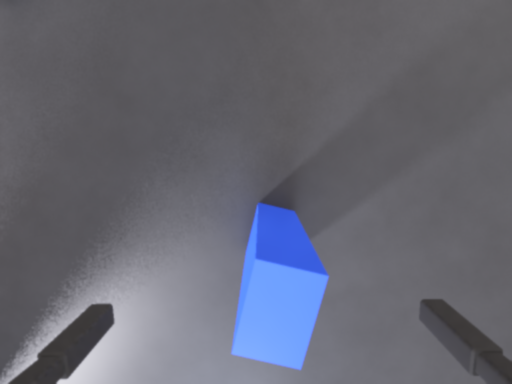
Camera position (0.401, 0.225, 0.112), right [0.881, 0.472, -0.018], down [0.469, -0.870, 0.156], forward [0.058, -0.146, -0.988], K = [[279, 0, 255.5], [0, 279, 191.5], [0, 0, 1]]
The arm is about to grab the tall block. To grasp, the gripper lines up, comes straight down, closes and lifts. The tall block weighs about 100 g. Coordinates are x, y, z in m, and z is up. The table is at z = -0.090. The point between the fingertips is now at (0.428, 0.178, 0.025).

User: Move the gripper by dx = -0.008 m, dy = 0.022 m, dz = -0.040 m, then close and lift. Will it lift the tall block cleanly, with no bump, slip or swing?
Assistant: No

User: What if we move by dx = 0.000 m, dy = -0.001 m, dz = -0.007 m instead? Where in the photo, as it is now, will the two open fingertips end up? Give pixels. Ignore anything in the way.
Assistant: (122, 305) and (406, 301)

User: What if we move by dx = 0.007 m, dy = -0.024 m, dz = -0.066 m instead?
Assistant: (167, 285) and (342, 282)

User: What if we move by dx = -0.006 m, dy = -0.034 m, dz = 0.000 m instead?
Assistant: (62, 383) and (350, 380)

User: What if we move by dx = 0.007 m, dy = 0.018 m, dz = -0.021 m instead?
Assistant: (174, 253) and (428, 249)

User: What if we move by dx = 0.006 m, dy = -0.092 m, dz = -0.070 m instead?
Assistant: (122, 370) and (282, 368)
